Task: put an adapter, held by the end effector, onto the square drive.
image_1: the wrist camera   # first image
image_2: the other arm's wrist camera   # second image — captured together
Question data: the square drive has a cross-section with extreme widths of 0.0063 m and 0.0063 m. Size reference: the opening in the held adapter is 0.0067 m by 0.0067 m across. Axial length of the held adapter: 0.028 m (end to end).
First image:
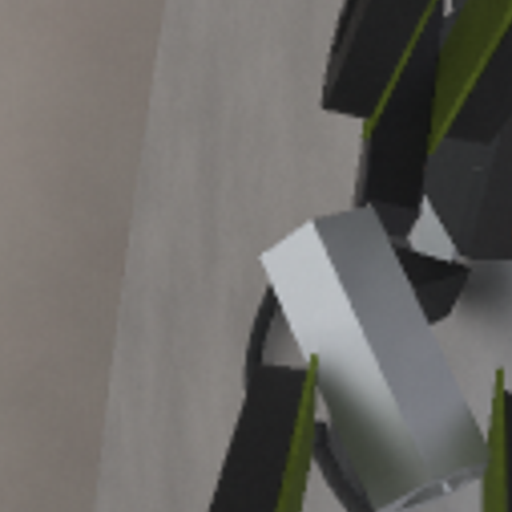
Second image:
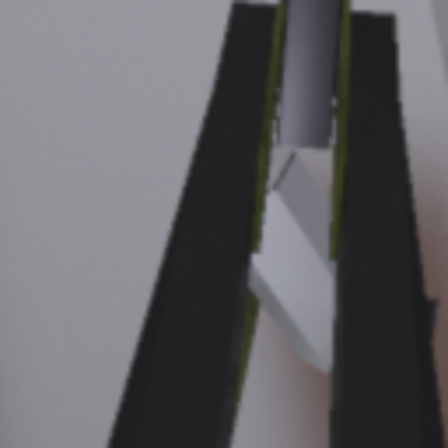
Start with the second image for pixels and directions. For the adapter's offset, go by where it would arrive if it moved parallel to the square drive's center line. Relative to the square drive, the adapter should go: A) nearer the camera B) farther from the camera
B

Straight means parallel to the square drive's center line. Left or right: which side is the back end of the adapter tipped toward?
Right

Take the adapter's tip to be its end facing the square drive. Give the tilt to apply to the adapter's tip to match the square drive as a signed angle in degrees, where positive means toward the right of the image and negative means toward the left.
+31.7°

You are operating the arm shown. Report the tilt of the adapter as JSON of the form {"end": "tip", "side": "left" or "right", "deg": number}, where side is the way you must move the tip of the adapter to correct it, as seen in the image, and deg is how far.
{"end": "tip", "side": "right", "deg": 31.7}

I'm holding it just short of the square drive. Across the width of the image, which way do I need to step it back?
To the right.

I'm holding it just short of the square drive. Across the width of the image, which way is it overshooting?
To the left.

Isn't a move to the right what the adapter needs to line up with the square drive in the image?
Yes
